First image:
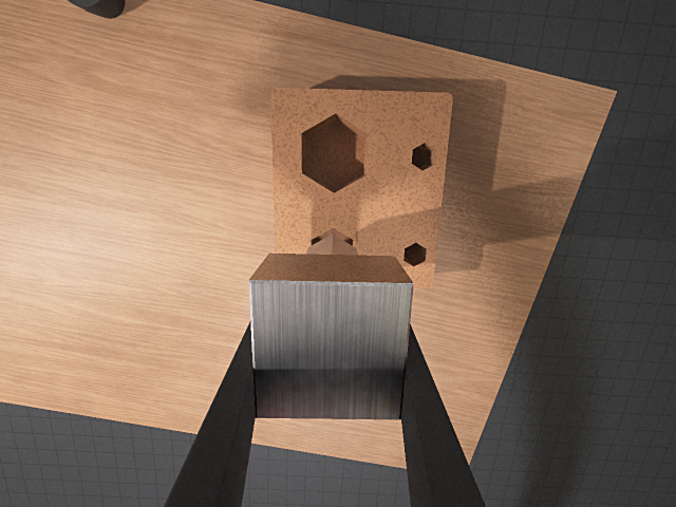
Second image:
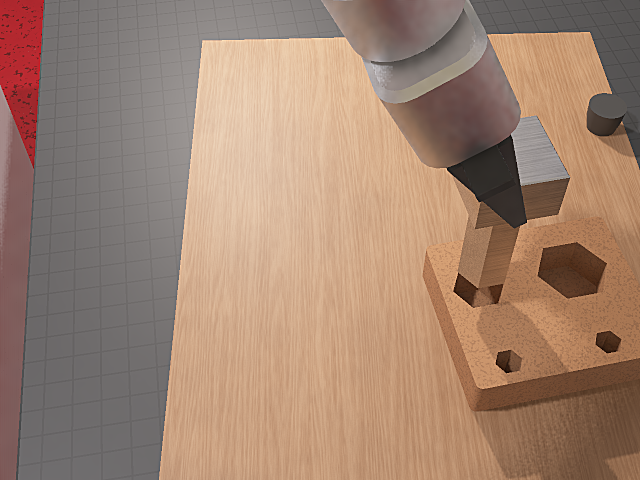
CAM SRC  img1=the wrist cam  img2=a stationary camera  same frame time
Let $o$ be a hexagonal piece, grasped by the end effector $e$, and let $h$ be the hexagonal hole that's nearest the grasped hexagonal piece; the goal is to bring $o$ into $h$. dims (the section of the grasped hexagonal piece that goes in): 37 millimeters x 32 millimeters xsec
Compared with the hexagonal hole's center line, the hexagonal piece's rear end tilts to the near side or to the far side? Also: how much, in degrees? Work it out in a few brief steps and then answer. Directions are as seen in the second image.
If it were straight, the hexagonal piece would be seen about 38° from end-on
It's seen about 38° from end-on
Its rear end leans 38 - 38 = 0°
Answer: 0°
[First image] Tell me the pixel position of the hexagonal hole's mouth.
(332, 252)
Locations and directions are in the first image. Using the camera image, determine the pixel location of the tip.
(332, 261)
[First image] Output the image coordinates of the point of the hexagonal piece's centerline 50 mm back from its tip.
(331, 287)
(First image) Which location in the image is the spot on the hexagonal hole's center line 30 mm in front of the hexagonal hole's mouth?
(332, 264)
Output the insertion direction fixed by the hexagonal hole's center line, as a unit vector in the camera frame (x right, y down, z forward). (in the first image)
[-0.01, -0.25, 0.97]
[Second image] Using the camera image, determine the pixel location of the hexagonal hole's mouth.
(478, 286)
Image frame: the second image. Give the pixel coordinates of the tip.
(483, 267)
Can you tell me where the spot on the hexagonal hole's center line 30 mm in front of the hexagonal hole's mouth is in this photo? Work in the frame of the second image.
(484, 261)
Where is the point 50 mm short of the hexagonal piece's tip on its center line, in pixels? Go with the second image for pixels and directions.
(494, 220)
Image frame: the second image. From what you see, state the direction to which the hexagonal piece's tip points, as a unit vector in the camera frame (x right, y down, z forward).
[0.01, 0.62, 0.78]
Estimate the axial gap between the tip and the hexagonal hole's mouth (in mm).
22.7 mm
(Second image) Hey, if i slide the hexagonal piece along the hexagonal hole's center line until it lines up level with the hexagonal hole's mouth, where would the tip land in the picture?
(478, 286)
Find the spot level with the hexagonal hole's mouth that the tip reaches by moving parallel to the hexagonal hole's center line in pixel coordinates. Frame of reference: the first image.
(332, 252)
